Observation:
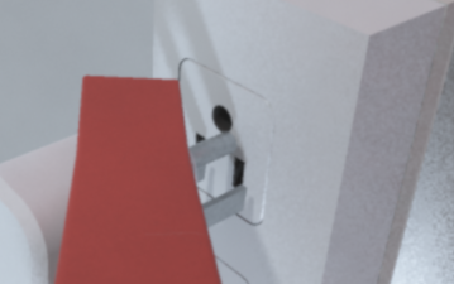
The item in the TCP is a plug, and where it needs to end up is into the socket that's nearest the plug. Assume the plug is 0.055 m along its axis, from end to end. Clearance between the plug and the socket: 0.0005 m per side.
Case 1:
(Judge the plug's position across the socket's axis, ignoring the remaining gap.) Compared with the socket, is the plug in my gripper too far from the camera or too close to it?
It's too close to the camera.

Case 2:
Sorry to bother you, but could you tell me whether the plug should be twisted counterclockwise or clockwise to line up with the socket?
Counterclockwise

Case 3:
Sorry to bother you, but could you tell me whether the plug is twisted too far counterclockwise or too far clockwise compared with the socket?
Clockwise

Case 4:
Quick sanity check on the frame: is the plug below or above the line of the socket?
Below

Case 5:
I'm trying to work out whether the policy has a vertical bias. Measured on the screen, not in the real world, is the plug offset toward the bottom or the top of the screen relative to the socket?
Bottom

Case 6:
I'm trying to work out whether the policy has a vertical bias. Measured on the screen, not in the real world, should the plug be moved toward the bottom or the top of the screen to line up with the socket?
Top
